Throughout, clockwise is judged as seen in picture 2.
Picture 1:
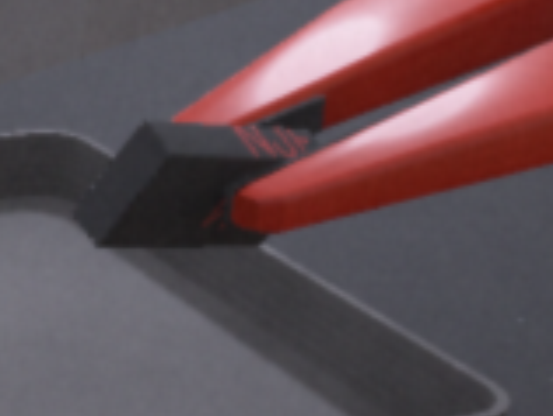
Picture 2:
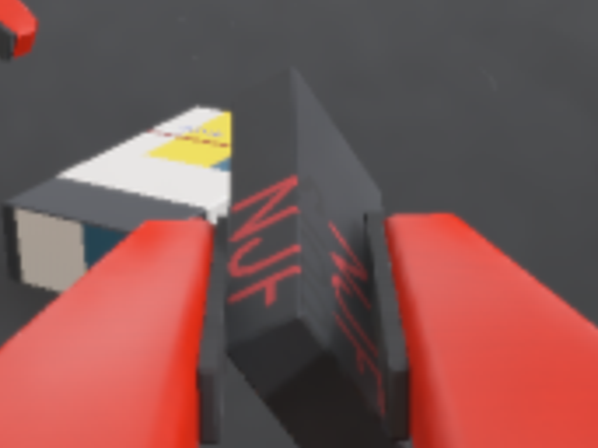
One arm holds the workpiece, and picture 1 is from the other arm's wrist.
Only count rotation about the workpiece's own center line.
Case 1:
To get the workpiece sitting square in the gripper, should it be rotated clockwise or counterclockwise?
clockwise
